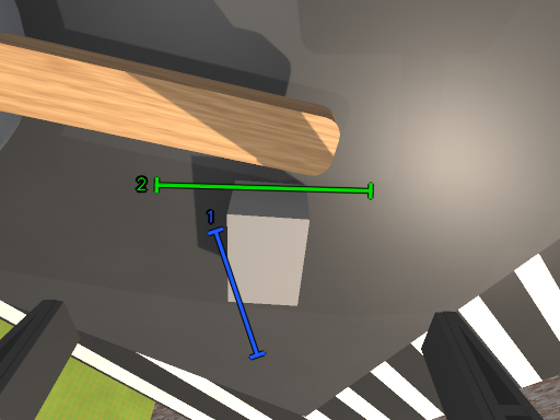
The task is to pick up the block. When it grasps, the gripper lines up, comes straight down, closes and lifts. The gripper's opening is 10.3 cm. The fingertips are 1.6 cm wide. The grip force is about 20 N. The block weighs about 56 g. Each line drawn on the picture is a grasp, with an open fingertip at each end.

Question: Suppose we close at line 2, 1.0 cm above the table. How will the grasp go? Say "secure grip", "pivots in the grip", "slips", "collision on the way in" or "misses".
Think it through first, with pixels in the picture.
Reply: Open fingertips: [156, 184] and [370, 190]
Way in: clear.
The fingers overlap it by 2.2 cm from their tips.
Width at the pads: 3.5 cm
Once gripped, the pads press on it head-on.
Weight: about 56 g
Center of mass: [266, 243], 2.6 cm horizontally from the middle of where it's gripped
The pads can hold that.
Answer: secure grip
